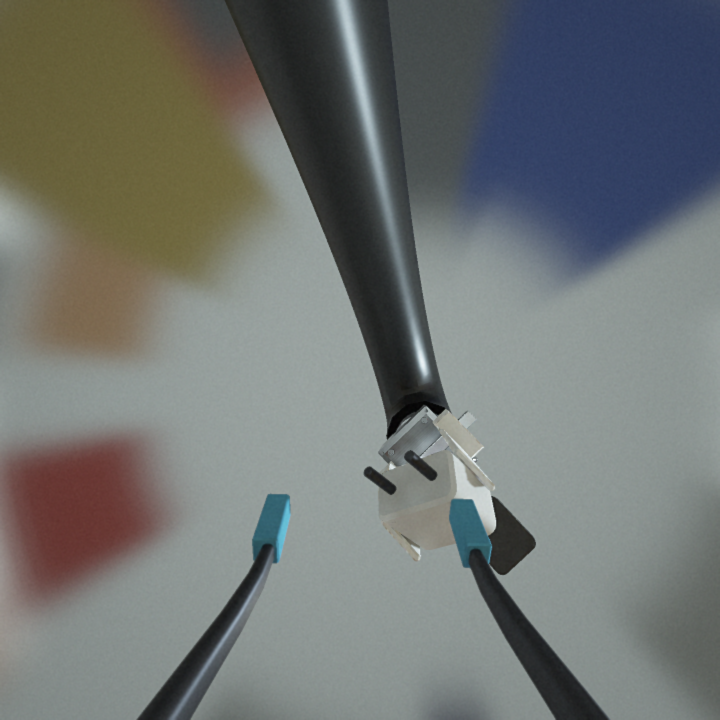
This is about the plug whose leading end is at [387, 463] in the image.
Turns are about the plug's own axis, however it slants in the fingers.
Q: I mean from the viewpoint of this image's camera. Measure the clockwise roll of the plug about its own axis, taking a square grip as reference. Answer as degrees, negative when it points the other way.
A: 29
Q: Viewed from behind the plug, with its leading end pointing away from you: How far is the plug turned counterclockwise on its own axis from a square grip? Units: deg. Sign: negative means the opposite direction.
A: 29
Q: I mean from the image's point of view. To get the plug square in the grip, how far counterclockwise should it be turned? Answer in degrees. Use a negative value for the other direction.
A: 29
